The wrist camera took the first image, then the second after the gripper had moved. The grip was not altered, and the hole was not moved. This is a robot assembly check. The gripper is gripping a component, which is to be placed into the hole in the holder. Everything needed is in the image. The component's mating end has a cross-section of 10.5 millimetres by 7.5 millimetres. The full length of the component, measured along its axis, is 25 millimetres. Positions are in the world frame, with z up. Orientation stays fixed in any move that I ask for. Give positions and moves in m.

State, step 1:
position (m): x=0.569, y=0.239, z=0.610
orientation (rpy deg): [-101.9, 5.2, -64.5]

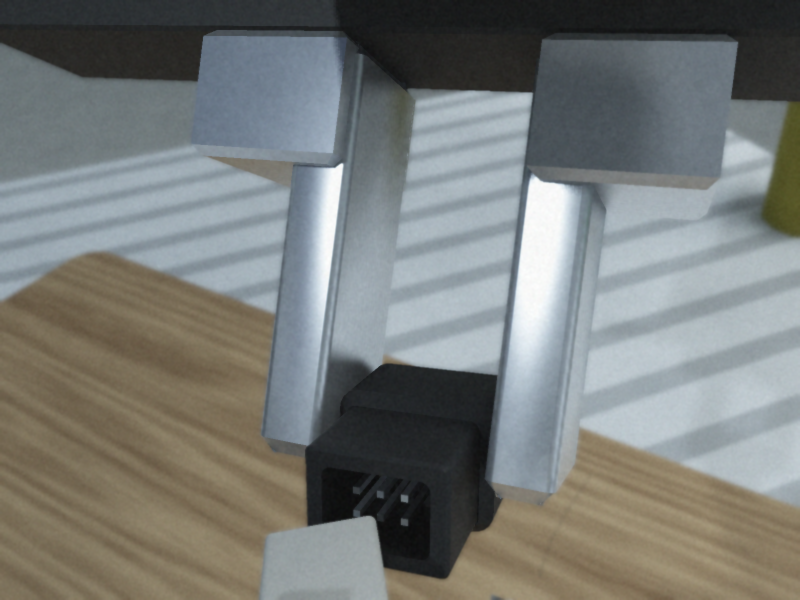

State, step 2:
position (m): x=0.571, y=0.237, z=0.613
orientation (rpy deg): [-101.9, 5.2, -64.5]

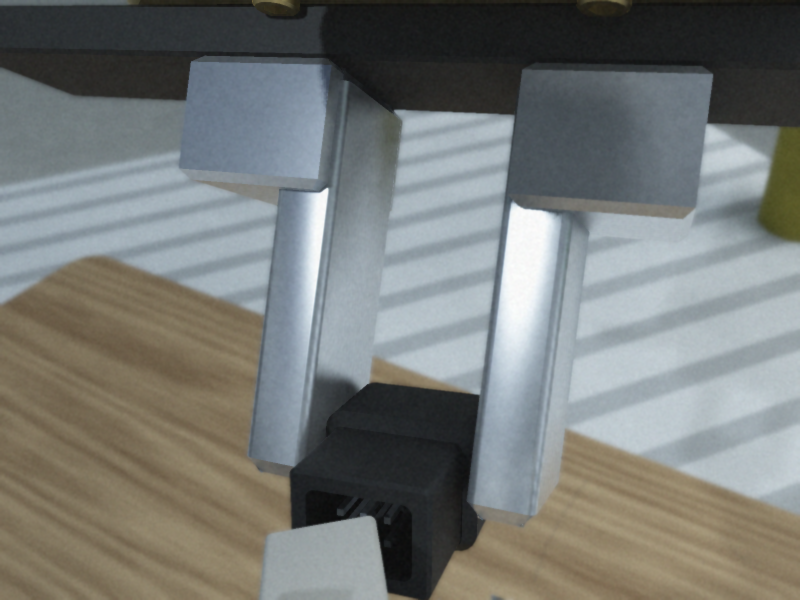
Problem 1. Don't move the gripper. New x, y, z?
x=0.571, y=0.237, z=0.613
